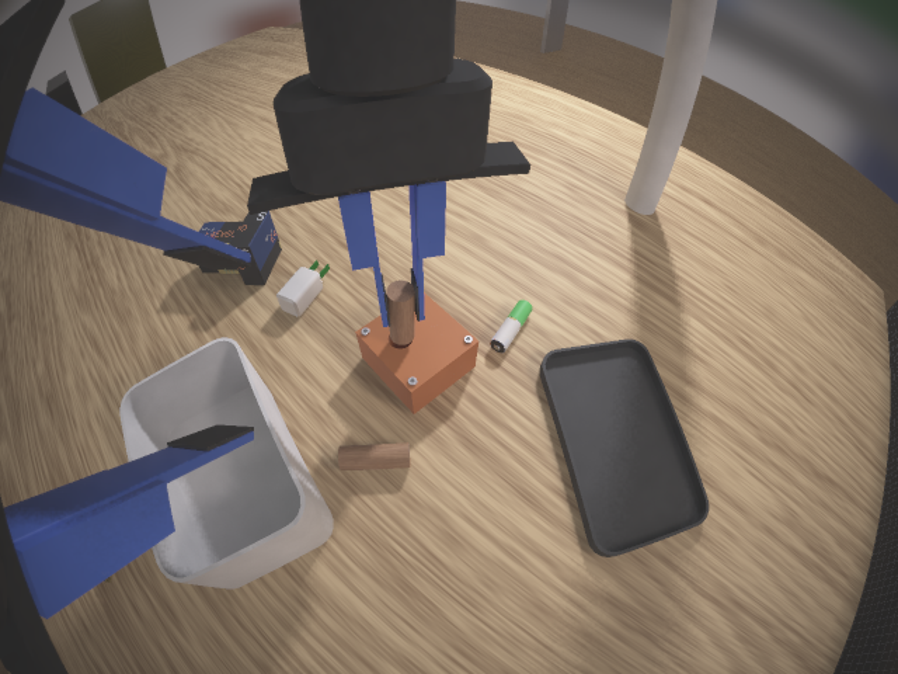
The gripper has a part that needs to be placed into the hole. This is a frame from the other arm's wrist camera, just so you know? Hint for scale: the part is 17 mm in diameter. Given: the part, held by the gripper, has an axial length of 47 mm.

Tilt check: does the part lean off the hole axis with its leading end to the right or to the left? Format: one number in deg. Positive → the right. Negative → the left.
-2.1
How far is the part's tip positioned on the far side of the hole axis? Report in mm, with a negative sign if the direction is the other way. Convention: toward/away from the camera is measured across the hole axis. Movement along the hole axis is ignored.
-1.7
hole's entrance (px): (400, 338)
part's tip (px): (402, 334)
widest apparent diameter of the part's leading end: 25 px
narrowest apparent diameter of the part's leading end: 20 px
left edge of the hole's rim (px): (388, 339)
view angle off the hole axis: 35.1°
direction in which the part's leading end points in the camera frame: [-0.07, 0.55, 0.83]
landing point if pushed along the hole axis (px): (403, 340)
